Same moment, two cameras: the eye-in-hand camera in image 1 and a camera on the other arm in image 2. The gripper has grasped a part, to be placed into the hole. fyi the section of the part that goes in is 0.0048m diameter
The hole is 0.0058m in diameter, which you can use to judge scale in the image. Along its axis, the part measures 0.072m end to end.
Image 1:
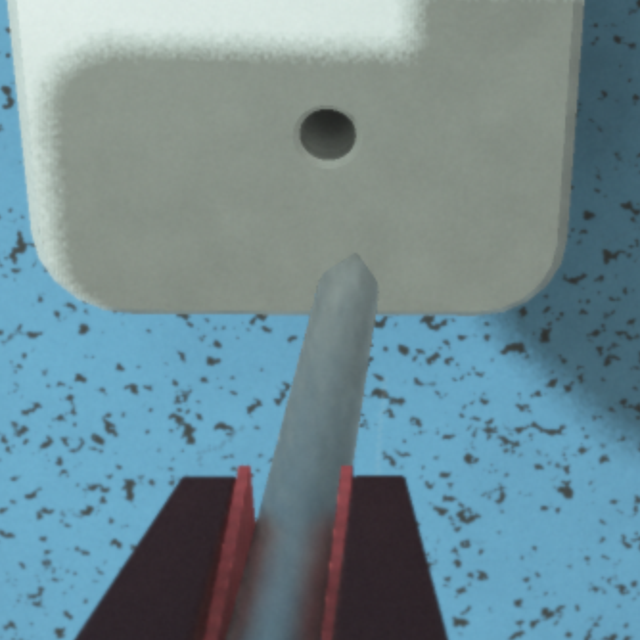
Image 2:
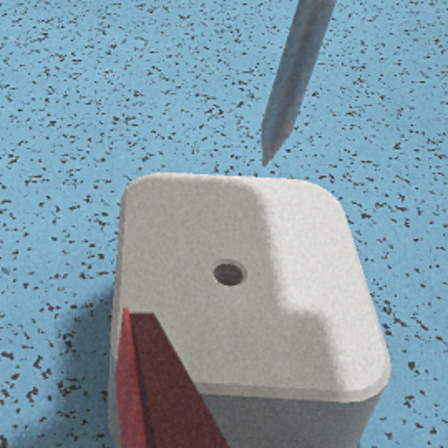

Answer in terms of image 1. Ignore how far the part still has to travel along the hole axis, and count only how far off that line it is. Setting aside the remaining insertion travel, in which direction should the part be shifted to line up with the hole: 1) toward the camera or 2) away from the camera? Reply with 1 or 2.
2
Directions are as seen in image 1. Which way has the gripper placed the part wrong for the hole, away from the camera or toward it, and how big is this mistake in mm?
Toward the camera, 2.0 mm.
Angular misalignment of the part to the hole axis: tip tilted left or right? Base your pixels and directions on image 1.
Right
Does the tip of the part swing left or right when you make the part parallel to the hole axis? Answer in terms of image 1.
Left
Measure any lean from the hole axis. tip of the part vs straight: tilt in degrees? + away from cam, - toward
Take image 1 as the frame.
+5°
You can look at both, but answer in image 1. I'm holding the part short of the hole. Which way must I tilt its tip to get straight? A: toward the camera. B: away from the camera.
A
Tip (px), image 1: (355, 257)
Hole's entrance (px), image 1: (327, 137)
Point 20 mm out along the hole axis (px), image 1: (313, 221)
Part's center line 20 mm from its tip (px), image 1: (333, 363)
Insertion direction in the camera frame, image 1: [-0.12, -0.41, 0.91]
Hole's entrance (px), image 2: (228, 272)
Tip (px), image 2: (264, 165)
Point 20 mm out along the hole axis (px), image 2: (243, 194)
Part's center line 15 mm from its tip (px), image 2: (290, 84)
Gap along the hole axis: 29.8 mm
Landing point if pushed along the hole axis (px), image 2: (238, 289)
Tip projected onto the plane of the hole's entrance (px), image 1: (367, 124)
